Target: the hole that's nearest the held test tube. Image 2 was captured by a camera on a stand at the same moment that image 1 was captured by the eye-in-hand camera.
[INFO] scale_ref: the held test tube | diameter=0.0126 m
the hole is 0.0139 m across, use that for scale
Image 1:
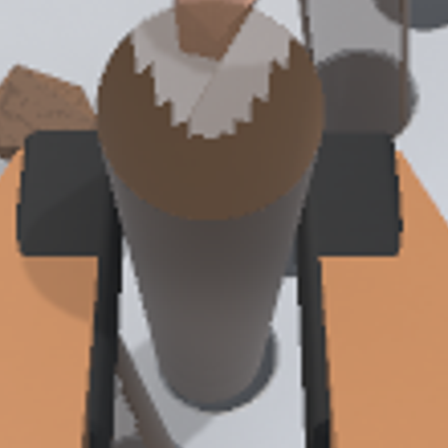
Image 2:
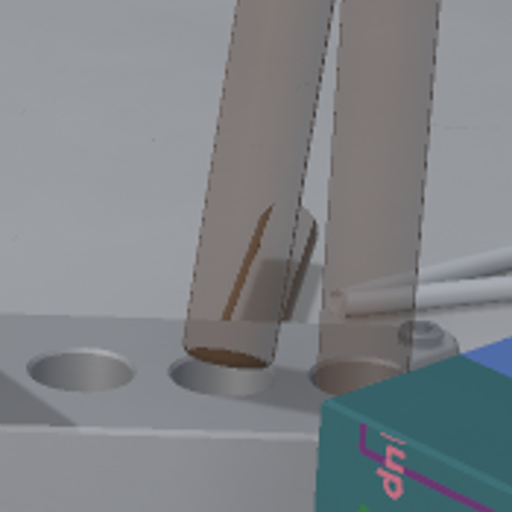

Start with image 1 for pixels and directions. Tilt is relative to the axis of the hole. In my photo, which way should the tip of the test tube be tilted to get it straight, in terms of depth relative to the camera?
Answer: Toward the camera
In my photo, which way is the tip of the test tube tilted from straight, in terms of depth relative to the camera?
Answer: Away from the camera
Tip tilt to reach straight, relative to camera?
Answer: 13° toward the camera.
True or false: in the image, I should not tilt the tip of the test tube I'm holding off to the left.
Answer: True
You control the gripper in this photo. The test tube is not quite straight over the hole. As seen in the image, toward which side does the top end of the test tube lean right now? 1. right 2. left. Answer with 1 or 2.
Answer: 1
